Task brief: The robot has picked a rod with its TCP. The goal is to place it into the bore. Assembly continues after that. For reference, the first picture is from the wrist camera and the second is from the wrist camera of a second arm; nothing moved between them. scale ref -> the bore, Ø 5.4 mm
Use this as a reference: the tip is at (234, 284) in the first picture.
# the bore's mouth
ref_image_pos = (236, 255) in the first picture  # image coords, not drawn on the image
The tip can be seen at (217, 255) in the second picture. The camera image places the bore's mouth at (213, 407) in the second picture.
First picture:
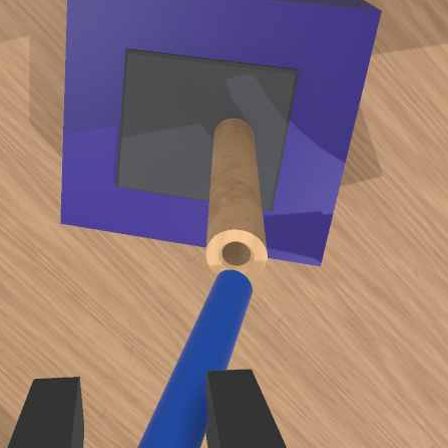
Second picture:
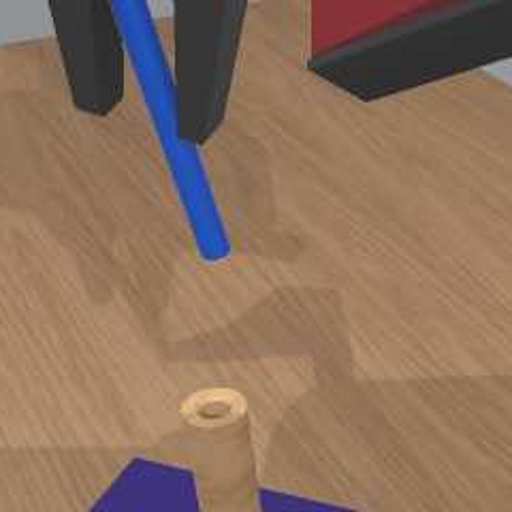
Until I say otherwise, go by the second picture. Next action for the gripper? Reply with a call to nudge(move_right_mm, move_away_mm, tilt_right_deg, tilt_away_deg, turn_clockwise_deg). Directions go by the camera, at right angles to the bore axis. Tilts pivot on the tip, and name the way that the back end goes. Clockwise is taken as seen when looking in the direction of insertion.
nudge(-4.4, -11.3, 11, -10, 0)
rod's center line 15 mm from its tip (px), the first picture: (202, 364)
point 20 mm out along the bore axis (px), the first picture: (238, 341)
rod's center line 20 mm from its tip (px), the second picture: (174, 133)
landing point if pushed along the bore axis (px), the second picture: (233, 367)
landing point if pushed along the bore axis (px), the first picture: (233, 198)

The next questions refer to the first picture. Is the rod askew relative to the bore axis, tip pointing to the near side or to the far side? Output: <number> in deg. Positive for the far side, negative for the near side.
5

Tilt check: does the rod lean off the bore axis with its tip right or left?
right
